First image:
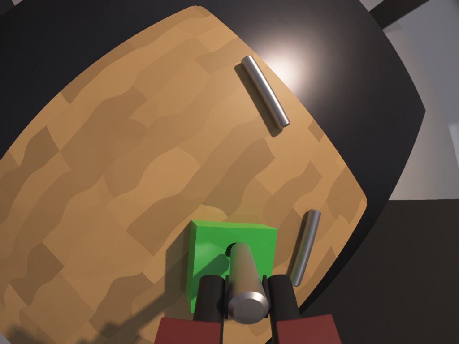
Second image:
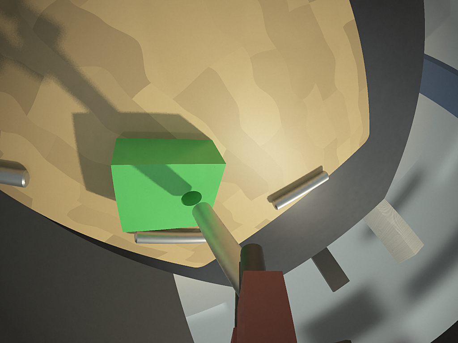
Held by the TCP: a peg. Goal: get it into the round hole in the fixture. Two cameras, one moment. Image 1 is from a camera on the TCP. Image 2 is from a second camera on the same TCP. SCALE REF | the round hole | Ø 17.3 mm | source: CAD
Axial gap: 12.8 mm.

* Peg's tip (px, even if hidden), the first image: [240, 251]
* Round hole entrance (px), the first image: [235, 252]
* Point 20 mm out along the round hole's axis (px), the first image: [243, 259]
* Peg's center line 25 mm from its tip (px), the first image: [241, 260]
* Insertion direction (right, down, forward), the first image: [-0.28, 0.09, 0.95]
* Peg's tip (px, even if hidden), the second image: [201, 209]
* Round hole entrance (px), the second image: [191, 198]
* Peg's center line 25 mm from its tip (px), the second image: [212, 228]
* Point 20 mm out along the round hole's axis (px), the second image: [197, 217]
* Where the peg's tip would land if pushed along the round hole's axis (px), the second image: [196, 197]
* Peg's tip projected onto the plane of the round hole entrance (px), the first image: [235, 247]
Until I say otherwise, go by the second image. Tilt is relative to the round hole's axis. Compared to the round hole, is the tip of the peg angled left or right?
Left.
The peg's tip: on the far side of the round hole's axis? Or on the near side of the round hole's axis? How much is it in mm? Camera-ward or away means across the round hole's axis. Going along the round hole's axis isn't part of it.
1.1 mm to the far side
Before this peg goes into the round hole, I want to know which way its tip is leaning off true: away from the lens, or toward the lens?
Away from the lens
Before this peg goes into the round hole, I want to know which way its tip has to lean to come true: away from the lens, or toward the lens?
Toward the lens
